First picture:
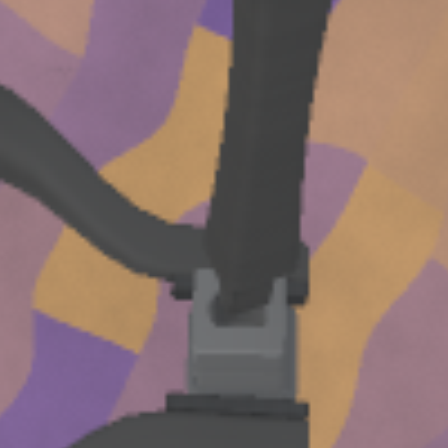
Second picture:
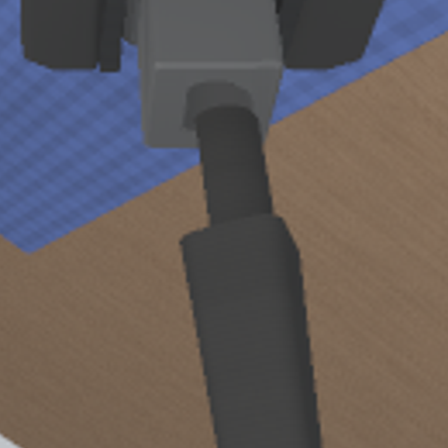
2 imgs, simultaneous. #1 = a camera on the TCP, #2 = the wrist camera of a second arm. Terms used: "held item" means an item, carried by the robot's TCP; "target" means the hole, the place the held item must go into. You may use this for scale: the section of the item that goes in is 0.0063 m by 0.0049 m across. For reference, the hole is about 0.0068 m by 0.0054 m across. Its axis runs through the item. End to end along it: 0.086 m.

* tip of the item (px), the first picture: x=244, y=298
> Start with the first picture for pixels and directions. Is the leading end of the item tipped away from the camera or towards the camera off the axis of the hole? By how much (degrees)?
towards, 2°
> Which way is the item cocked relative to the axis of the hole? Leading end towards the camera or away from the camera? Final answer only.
towards
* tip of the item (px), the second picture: x=222, y=125
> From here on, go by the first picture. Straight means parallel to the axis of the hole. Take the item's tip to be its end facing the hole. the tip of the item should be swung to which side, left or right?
right
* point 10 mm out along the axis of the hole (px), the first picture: x=236, y=277
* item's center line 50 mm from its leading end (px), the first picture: x=273, y=65
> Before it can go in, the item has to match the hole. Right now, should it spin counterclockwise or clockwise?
clockwise
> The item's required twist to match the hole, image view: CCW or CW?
CW
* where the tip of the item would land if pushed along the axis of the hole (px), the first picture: x=244, y=302
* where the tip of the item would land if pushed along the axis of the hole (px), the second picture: x=221, y=114
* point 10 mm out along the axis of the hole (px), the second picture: x=220, y=201
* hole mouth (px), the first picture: x=238, y=309
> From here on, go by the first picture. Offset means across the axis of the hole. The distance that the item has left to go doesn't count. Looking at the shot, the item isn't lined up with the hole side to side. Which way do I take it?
Left
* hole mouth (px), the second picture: x=210, y=109
